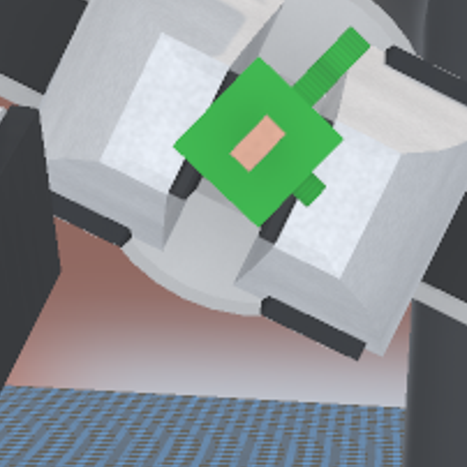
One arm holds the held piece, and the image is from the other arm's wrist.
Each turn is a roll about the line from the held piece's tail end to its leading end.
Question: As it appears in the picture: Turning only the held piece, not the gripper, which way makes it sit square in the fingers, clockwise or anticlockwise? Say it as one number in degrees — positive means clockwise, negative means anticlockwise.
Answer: -17.6
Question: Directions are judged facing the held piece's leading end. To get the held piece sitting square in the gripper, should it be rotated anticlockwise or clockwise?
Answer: anticlockwise
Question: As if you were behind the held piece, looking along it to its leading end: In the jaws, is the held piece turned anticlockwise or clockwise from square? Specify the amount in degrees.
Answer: 17.6 degrees anticlockwise
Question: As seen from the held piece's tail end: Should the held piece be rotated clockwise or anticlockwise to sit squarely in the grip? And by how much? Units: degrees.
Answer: 17.6 degrees clockwise
